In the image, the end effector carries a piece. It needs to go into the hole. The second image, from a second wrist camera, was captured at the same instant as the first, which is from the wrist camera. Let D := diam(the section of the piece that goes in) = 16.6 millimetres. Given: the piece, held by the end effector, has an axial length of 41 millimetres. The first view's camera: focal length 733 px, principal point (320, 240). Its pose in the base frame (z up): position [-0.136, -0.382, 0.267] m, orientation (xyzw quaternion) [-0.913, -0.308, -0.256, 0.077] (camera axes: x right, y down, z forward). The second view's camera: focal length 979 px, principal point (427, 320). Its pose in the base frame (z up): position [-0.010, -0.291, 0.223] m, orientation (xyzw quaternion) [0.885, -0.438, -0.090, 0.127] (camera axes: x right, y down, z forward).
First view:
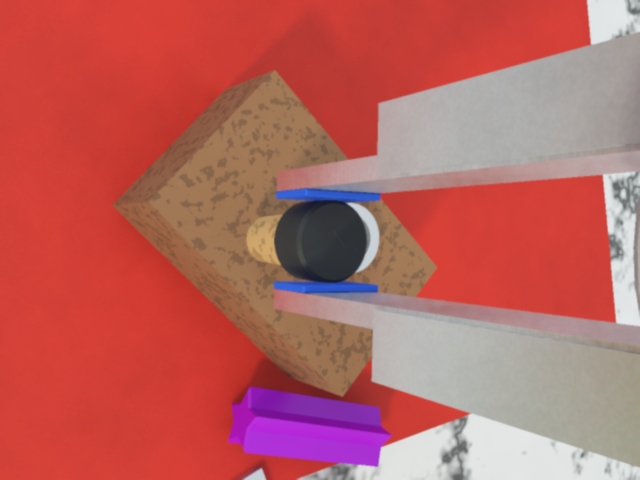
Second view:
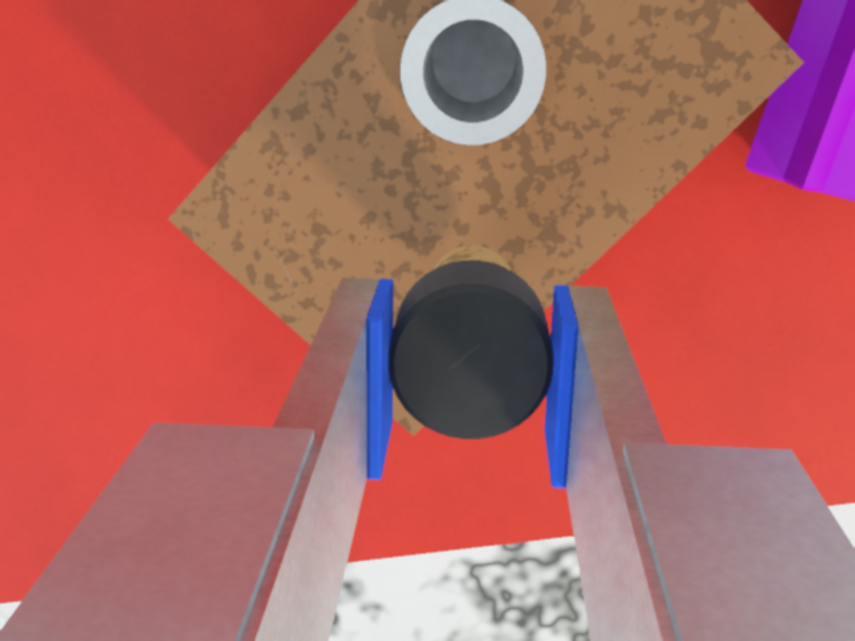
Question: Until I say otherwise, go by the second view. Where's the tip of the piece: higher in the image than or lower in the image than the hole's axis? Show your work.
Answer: Tip at (471, 285), hole at (472, 71)
Gap along the axis ≈ 6.7 mm
Pushed straight in, it lands at (472, 276)
Its miss has a component of 204.1 px toward the bottom of the picture
Scale that way ≈ 5.57 px/mm
Offset = 204.1 / 5.57 = 36.6 mm
So: Lower
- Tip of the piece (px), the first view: (267, 239)
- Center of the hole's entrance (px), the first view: (350, 238)
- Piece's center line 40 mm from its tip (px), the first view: (332, 241)
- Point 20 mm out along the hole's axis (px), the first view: (383, 239)
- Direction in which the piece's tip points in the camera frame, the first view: [-0.52, -0.02, 0.86]
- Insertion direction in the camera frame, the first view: [-0.52, -0.02, 0.86]
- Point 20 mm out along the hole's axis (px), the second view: (472, 79)
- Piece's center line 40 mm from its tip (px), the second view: (470, 363)
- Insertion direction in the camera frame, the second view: [0.05, -0.30, 0.95]
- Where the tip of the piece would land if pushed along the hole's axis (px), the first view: (258, 239)
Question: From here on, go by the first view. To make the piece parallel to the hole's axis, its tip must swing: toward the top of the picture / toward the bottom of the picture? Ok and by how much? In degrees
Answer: 0°
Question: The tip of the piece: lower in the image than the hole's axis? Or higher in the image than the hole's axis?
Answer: Lower
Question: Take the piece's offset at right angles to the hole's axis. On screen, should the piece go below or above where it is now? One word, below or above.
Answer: above
